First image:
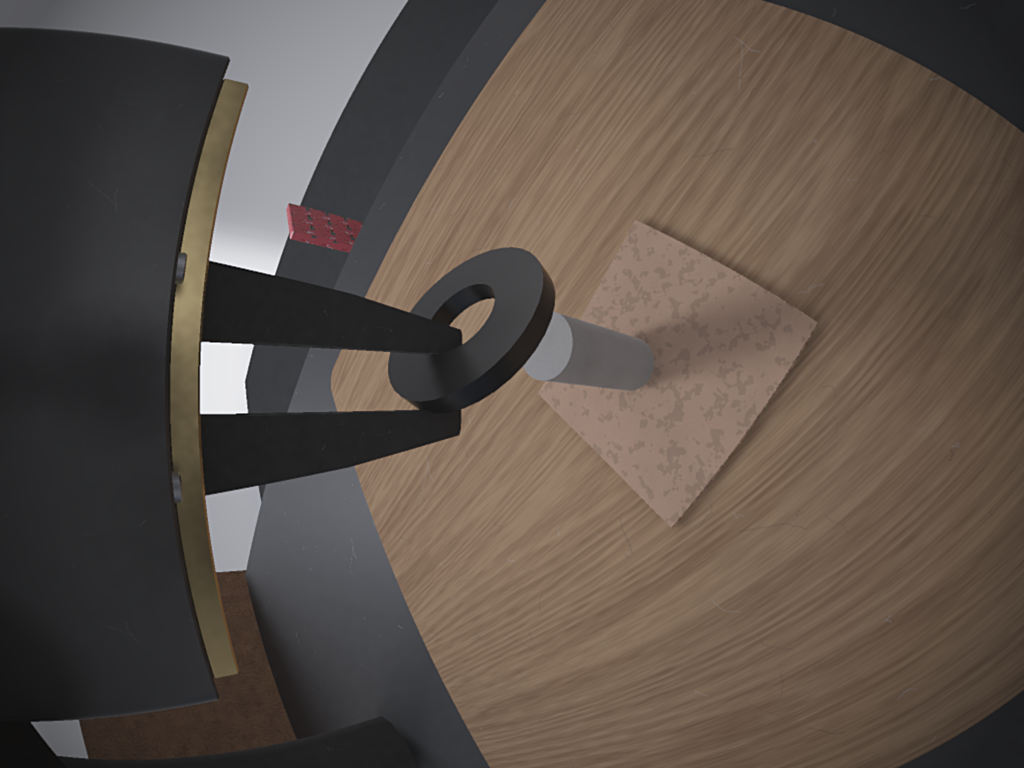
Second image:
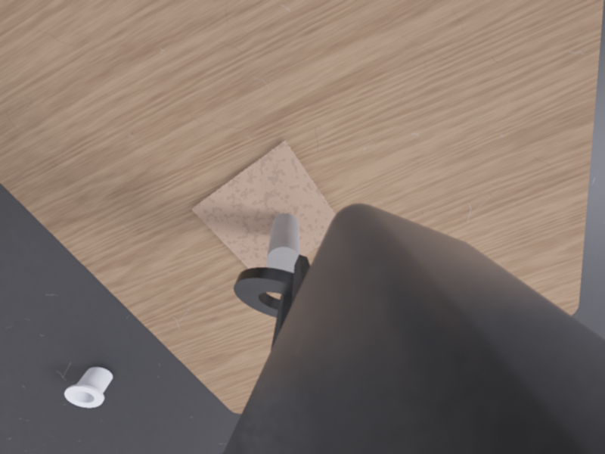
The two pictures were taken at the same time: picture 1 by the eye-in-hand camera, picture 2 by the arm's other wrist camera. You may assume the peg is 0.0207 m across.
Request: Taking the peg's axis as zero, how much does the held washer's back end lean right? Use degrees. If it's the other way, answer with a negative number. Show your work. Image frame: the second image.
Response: Leading end at [282, 291]
10 mm back along its center line: [276, 310]
If it were straight, that would be at [281, 305]
The difference has a component of 4.4 px left
At about 2.07 px/mm, that's 4.4 / 2.07 = 2.1 mm
Its back end leans asin(2.1 / 10) = 12° that way, so its leading end points right
Answer: -12

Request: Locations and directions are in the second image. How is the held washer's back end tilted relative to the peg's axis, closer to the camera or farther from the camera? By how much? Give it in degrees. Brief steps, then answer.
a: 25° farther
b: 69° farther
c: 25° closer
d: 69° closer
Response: Leading end at [282, 291]
10 mm back along its center line: [276, 310]
If it were straight, that would be at [281, 305]
The difference has a component of 6.6 px farther from the camera
At about 1.56 px/mm, that's 6.6 / 1.56 = 4.2 mm
Its back end leans asin(4.2 / 10) = 25° that way, so its leading end points closer to the camera
Answer: a

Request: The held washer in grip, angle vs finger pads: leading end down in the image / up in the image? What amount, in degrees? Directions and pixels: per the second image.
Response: Up, 31°

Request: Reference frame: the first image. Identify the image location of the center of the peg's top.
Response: [544, 345]

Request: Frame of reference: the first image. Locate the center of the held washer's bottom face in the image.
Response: [472, 331]

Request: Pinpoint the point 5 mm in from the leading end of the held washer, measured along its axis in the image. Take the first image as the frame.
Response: [460, 319]

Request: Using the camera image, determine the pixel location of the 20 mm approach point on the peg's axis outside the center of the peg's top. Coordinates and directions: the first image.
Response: [494, 335]

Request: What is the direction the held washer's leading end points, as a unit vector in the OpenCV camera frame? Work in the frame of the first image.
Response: [0.54, 0.53, 0.66]

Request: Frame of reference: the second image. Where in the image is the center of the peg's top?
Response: [283, 261]

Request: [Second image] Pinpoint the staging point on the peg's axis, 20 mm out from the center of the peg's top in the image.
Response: [282, 282]

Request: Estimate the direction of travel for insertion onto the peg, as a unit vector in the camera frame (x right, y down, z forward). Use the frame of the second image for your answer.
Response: [-0.03, -0.44, 0.90]

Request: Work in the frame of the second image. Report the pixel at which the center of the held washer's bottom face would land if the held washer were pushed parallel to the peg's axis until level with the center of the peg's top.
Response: [283, 261]

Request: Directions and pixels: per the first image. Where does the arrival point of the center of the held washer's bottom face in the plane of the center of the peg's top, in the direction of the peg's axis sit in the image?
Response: [543, 345]

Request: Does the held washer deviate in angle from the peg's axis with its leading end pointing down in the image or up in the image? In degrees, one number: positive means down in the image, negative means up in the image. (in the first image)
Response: 28

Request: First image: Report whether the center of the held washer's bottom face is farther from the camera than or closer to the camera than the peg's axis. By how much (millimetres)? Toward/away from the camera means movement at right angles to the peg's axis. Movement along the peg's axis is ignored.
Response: Farther, 0.3 mm

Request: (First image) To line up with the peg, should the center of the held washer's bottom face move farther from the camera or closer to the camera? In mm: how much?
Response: Closer, 0.3 mm
